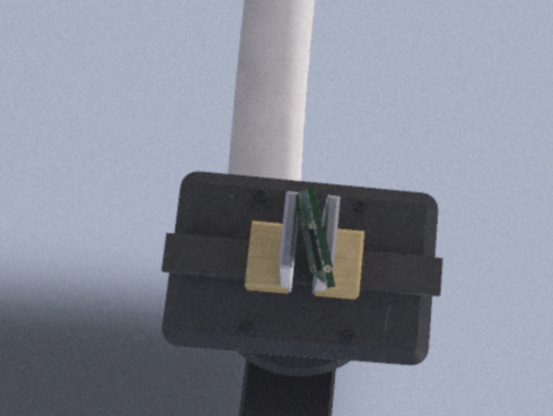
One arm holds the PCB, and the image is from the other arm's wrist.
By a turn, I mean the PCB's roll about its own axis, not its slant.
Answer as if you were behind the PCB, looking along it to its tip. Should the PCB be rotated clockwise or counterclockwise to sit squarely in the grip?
Counterclockwise
